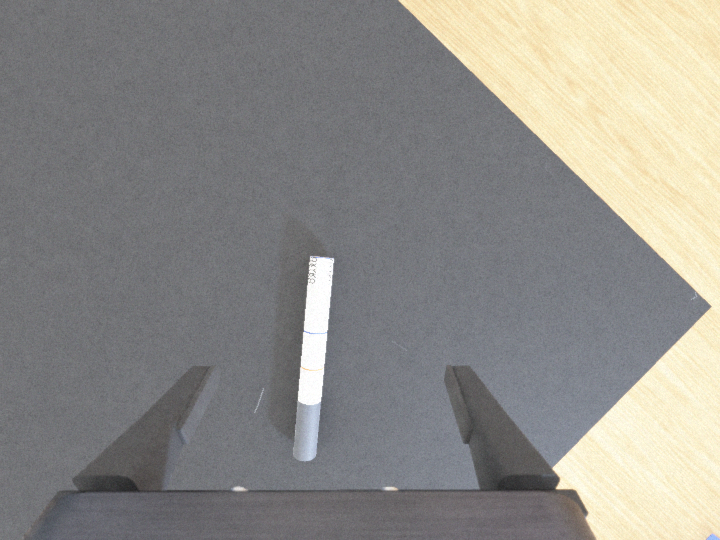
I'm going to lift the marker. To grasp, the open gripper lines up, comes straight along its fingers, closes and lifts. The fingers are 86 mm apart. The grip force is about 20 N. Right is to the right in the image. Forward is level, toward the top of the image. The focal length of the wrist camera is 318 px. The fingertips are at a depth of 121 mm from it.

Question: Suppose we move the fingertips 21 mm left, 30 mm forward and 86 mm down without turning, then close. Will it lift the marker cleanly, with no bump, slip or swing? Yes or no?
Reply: No

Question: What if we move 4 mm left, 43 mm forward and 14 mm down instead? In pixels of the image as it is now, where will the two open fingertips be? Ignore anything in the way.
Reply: [220, 258] and [426, 259]

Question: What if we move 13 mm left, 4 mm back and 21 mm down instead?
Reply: [211, 363] and [403, 363]

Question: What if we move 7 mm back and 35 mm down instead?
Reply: [250, 360] and [425, 359]
